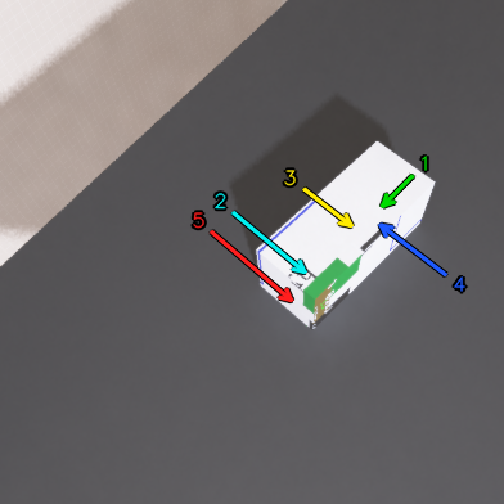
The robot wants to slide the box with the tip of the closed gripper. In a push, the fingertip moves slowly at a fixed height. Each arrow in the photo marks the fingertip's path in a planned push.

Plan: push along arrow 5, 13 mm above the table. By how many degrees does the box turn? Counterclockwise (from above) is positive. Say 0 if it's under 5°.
27
